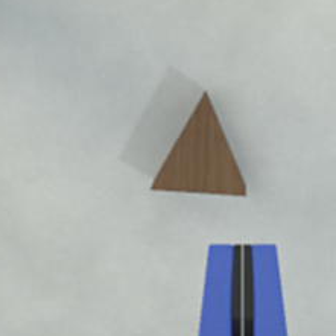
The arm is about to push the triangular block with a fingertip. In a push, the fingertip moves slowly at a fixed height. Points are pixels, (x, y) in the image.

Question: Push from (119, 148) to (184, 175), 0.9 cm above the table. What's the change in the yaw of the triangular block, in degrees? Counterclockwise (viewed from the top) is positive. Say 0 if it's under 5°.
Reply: 35
